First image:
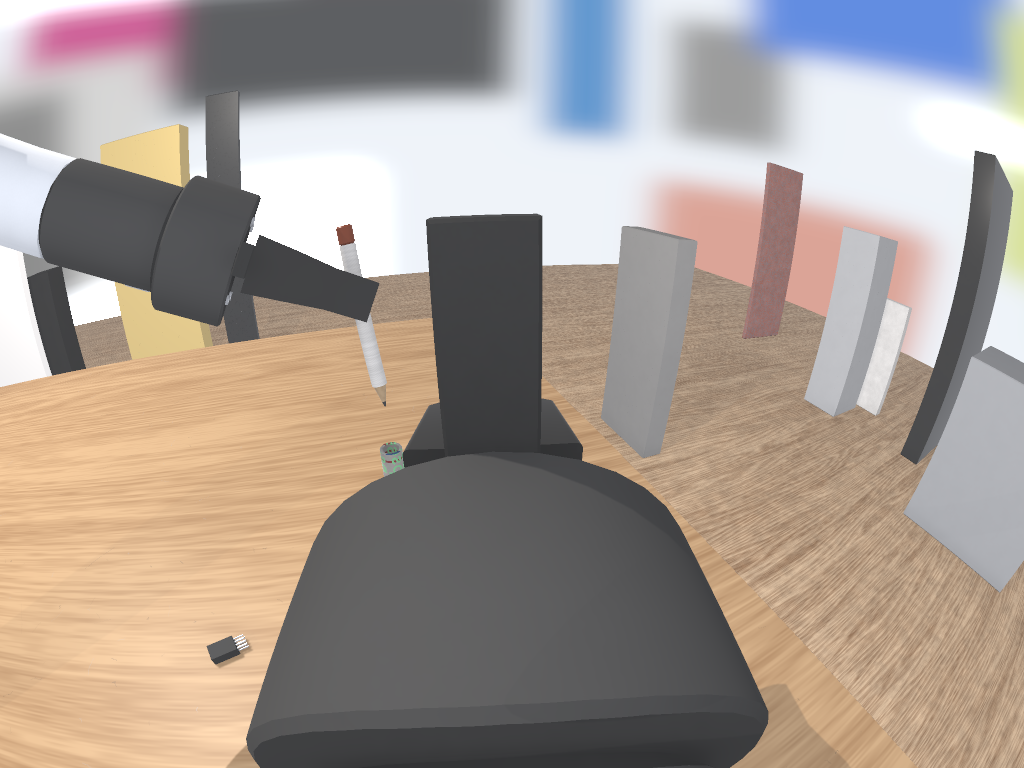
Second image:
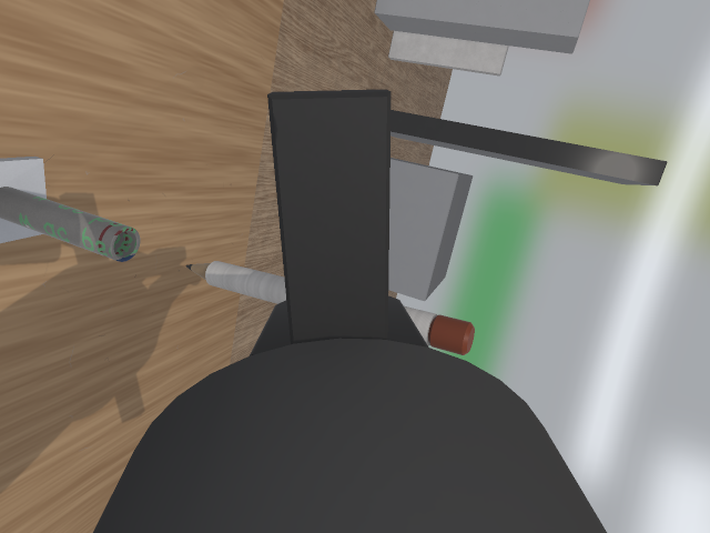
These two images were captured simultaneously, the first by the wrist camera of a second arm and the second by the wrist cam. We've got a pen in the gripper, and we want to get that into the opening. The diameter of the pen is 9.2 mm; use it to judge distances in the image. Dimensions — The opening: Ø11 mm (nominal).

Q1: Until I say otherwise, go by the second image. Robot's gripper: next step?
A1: Swing the pen's rear end 3.4° toward the bottom of the picture and 9.8° to the far side, pivoting on its leading end. Then guide it straight in.
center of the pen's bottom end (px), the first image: x=385, y=406
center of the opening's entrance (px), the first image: x=390, y=447
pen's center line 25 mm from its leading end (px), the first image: x=375, y=367
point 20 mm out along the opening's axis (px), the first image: x=387, y=420
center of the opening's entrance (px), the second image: x=126, y=244
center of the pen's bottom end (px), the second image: x=186, y=266
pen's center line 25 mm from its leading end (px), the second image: x=237, y=279
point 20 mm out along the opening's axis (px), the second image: x=166, y=258
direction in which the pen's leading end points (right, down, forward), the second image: [-0.88, -0.18, 0.45]
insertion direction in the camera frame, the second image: [-0.91, -0.28, 0.30]
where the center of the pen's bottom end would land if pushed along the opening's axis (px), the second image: x=126, y=244
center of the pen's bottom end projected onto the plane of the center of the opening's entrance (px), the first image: x=390, y=448
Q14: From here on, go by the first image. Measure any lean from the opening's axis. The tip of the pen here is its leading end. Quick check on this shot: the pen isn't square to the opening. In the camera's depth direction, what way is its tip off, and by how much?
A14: Toward the camera, 6.6°
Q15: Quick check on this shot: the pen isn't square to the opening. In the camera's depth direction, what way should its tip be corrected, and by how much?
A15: Away from the camera, 6.6°
